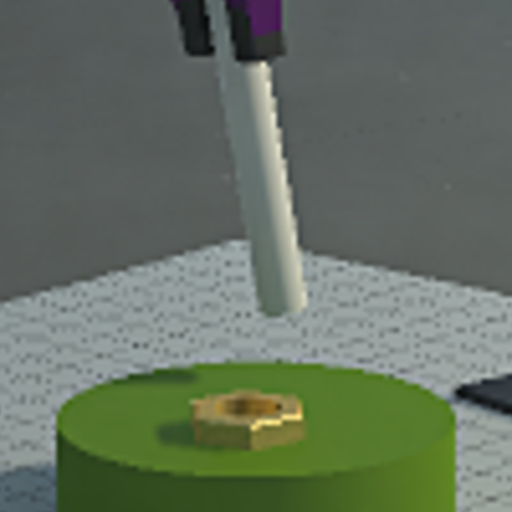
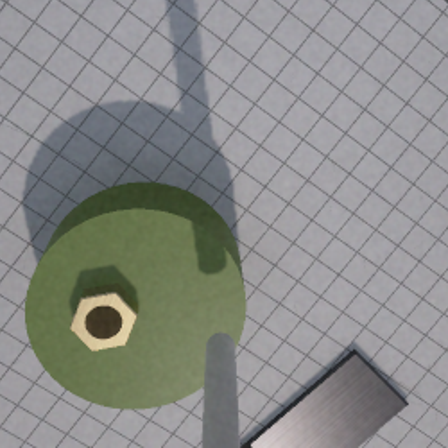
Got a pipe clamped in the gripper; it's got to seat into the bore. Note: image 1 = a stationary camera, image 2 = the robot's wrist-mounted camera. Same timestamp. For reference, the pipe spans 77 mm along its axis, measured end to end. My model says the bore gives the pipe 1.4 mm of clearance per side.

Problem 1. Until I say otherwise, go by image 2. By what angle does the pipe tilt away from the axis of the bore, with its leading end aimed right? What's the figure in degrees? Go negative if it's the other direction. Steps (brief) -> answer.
Leading end at (220, 347)
30 mm back along its center line: (220, 422)
If it were straight, that would be at (226, 439)
The difference has a component of 7.1 px left
At about 3.96 px/mm, that's 7.1 / 3.96 = 1.8 mm
Its tail end leans asin(1.8 / 30) = 3° that way, so its leading end points right
So: 3
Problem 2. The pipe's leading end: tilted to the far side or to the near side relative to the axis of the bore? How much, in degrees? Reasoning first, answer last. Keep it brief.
Leading end at (220, 347)
30 mm back along its center line: (220, 422)
If it were straight, that would be at (226, 439)
The difference has a component of 15.4 px to the near side
At about 3.55 px/mm, that's 15.4 / 3.55 = 4.3 mm
Its tail end leans asin(4.3 / 30) = 8° that way, so its leading end points to the far side
So: 8° to the far side
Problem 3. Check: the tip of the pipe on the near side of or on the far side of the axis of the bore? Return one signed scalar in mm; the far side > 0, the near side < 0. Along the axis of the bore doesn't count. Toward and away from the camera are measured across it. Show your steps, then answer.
Image 2: leading end at (220, 347), bore at (103, 322)
Image 1: leading end at (283, 308), bore at (247, 407)
Let g be the gap along the axis, d the offset away from image 2's camera, and s the offset to the right in image 2
s ≈ 37.2 mm
In image 2 it looks 1.0 mm out along the axis: 0.63 g + 0.77 d - 0.12 s = 1.0
In image 1 it looks 18.3 mm out along the axis: 0.96 g - 0.05 d + 0.28 s = 18.3
Solving: g = 8.2 mm, d = 0.4 mm
So: 0.4
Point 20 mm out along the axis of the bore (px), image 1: (246, 297)
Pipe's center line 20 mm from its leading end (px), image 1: (266, 206)
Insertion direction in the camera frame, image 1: [0.02, 0.99, 0.14]
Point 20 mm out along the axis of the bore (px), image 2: (90, 373)
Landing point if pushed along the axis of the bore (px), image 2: (219, 328)
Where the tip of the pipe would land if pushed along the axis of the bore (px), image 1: (284, 351)
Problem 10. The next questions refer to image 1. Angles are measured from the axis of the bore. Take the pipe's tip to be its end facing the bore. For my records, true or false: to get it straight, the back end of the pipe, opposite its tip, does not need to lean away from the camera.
False
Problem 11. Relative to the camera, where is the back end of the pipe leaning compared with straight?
Toward the camera
